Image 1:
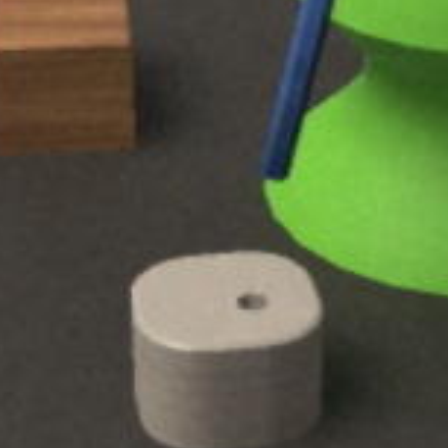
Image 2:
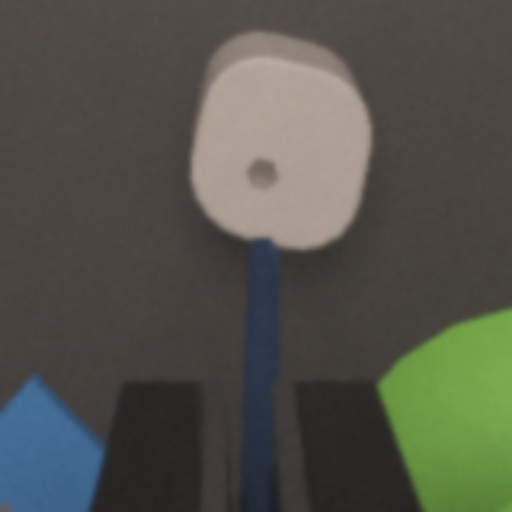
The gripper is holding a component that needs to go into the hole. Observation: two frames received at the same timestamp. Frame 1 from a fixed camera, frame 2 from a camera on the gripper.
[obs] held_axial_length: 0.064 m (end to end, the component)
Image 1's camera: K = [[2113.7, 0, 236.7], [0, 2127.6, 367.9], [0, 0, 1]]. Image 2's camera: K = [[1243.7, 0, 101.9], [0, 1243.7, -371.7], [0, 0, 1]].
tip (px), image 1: (273, 176)
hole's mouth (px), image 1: (252, 302)
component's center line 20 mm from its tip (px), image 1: (311, 28)
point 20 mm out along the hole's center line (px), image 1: (251, 163)
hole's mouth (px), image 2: (262, 174)
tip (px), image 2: (263, 248)
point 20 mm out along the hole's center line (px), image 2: (268, 231)
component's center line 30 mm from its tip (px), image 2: (260, 440)
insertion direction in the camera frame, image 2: [0.09, 0.10, 0.99]
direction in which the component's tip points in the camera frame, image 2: [0.14, -0.13, 0.98]
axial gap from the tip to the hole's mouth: 18.0 mm
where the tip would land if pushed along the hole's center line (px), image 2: (258, 195)
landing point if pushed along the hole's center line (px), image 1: (273, 299)

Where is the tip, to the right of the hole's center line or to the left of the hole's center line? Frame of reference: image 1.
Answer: right

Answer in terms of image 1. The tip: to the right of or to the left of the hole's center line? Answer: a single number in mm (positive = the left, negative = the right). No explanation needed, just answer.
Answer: -2.7

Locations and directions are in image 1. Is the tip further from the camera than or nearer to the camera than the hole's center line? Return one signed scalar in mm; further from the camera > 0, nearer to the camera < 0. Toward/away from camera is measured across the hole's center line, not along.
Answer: 0.5

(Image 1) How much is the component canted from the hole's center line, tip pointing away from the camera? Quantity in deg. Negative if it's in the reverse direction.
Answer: -2.4
